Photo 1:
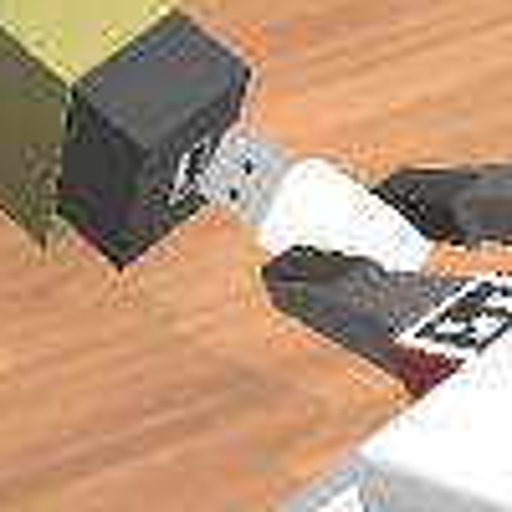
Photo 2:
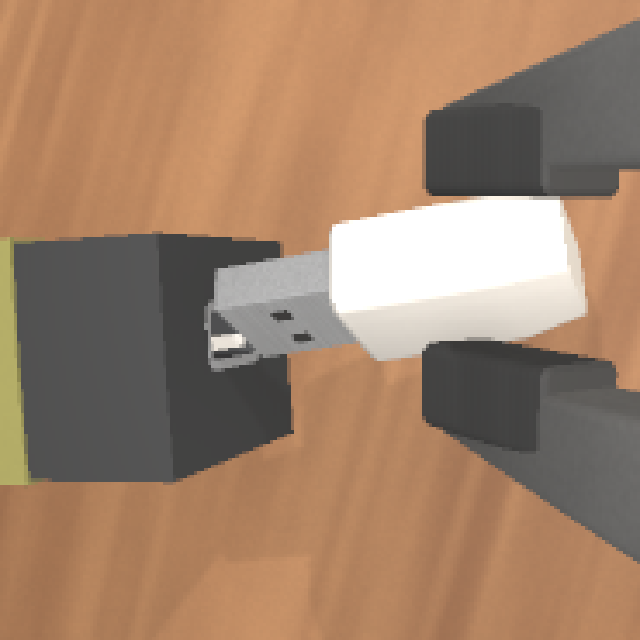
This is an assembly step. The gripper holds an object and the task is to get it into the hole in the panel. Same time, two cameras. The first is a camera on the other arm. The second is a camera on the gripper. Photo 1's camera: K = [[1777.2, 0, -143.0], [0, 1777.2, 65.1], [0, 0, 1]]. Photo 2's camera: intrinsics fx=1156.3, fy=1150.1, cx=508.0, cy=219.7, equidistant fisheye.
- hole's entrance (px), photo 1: (190, 170)
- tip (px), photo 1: (217, 155)
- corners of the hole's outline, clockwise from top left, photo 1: (184, 155), (206, 138), (195, 183), (174, 200)
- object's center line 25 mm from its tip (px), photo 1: (355, 249)
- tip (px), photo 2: (239, 315)
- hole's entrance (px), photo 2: (233, 333)
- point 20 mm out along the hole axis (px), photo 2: (420, 324)
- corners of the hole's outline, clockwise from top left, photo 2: (209, 311), (253, 308), (255, 352), (212, 360)
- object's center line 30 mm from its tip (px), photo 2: (535, 264)
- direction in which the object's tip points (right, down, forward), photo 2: [-0.97, 0.18, 0.15]
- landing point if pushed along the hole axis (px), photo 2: (213, 316)
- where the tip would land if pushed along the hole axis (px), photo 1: (203, 144)
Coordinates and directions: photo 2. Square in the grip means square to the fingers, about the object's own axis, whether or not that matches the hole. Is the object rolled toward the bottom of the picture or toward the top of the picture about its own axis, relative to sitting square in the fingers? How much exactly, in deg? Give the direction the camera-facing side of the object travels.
up, 30 degrees
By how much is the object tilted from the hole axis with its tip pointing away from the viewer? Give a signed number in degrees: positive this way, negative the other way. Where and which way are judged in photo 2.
1
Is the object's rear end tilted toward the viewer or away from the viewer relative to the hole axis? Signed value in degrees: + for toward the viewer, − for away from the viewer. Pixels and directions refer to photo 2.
1
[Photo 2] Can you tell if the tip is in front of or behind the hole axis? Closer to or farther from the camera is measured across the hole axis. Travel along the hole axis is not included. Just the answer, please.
in front
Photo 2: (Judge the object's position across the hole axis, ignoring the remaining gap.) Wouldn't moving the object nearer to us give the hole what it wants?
No
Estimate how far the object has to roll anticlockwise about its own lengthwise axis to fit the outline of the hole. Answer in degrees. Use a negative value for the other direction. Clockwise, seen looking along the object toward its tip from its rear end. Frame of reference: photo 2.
27
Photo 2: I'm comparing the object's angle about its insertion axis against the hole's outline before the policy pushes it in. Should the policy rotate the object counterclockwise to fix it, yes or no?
Yes.
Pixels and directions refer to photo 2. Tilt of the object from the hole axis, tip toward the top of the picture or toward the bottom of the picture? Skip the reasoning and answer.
down
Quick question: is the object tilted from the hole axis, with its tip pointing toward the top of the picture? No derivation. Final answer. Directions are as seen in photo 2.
no
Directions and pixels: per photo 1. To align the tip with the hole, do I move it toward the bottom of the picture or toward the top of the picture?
down
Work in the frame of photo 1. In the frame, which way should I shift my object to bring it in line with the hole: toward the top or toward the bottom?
bottom
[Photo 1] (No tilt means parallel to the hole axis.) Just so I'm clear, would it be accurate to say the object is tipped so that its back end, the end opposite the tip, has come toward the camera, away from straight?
No
